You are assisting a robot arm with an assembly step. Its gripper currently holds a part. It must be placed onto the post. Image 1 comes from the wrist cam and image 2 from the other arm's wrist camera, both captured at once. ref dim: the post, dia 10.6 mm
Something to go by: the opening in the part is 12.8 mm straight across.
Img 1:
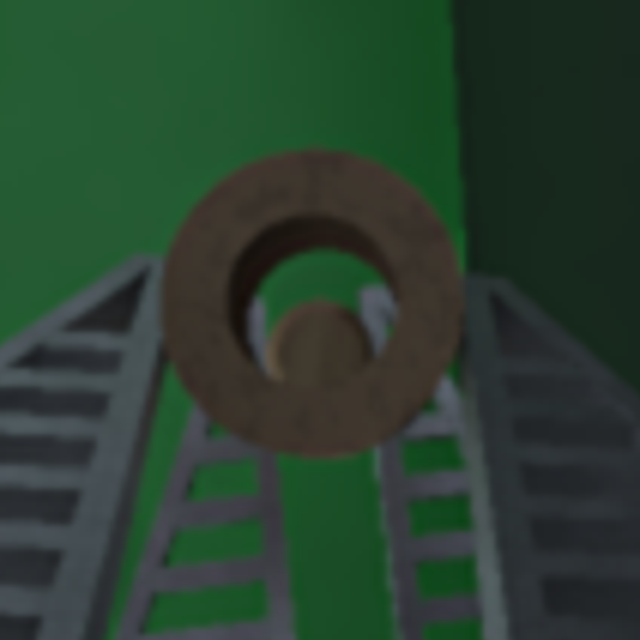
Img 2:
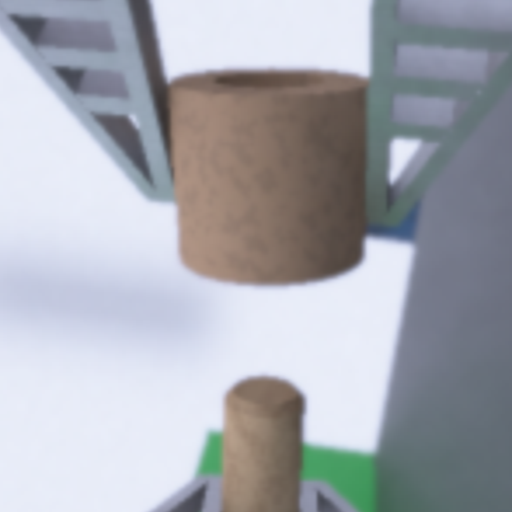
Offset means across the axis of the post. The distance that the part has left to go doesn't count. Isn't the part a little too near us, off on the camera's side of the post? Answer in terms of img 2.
No
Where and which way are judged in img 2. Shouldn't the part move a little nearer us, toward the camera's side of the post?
Yes
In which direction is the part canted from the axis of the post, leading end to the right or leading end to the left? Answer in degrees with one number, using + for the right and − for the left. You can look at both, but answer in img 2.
3
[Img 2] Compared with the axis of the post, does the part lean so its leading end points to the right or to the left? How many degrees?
Right, 3°
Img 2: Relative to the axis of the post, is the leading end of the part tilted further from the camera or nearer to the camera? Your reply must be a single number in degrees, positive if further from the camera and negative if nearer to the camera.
-1
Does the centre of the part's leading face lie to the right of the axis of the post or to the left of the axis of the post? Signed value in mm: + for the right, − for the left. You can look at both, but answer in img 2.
0.2
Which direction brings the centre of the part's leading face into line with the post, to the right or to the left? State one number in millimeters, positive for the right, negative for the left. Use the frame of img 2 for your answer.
-0.2
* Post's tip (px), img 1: [320, 354]
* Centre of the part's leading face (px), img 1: [323, 324]
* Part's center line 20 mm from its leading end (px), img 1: [311, 299]
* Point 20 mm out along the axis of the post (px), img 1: [323, 339]
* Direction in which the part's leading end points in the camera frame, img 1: [0.00, 0.26, 0.96]
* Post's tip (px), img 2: [265, 389]
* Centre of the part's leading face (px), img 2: [272, 255]
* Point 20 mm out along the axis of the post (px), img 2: [271, 239]
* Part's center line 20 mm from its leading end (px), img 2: [270, 85]
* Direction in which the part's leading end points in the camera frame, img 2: [0.00, 0.91, 0.41]
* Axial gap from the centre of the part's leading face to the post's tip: 17.5 mm
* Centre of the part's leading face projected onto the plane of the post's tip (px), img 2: [267, 384]
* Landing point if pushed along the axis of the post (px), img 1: [320, 338]
